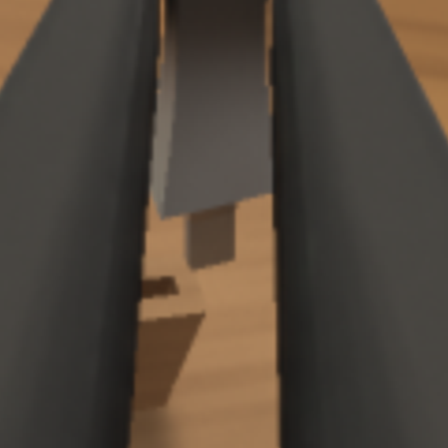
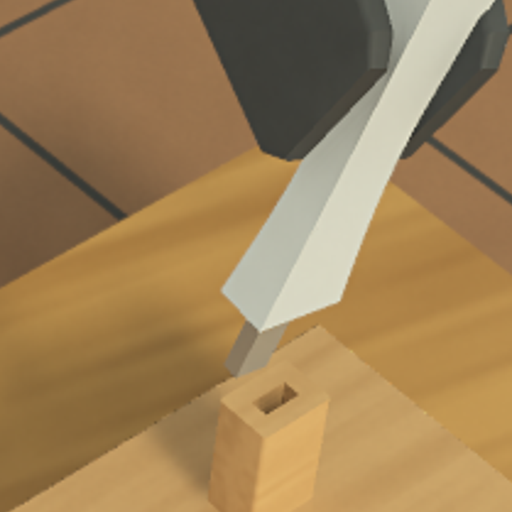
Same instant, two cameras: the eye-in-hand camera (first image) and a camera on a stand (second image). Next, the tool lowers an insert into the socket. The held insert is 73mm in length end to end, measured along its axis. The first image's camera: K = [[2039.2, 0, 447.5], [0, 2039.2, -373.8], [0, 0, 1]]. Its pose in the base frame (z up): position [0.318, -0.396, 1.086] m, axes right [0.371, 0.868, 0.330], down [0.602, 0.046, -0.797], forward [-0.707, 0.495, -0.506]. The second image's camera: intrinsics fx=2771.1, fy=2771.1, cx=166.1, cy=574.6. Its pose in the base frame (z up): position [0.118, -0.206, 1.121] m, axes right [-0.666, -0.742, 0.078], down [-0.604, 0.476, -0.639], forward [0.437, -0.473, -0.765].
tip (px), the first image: [209, 259]
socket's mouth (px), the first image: [154, 287]
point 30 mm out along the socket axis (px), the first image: [258, 32]
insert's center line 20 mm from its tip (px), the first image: [214, 71]
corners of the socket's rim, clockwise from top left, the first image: [128, 281], [173, 275], [179, 294], [134, 299]
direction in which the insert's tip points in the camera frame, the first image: [-0.08, 0.87, 0.49]
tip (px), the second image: [244, 366]
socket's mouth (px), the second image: [275, 398]
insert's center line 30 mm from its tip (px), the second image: [383, 95]
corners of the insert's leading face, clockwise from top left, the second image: [223, 365], [253, 353], [266, 366], [235, 379]
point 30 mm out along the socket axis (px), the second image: [317, 130]
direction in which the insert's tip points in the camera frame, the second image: [-0.33, 0.63, 0.70]
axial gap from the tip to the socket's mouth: 5 mm
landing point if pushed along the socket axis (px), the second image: [238, 405]
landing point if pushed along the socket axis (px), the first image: [193, 296]

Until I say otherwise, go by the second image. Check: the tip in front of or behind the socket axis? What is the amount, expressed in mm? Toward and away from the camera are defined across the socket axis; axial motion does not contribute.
in front, 1 mm

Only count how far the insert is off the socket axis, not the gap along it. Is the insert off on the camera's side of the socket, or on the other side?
the camera's side

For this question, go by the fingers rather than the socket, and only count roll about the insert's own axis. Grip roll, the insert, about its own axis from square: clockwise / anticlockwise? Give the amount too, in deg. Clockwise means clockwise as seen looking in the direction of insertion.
anticlockwise, 18°

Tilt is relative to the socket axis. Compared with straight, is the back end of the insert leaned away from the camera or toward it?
Away from the camera

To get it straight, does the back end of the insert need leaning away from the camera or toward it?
Toward the camera

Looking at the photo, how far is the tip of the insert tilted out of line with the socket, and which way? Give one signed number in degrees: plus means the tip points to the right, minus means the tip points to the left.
-15°

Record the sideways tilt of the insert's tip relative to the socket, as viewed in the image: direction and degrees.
Left, 15°

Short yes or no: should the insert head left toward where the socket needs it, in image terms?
No

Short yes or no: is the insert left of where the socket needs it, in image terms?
Yes

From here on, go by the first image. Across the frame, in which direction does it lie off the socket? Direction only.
right

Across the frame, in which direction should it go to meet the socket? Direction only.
left
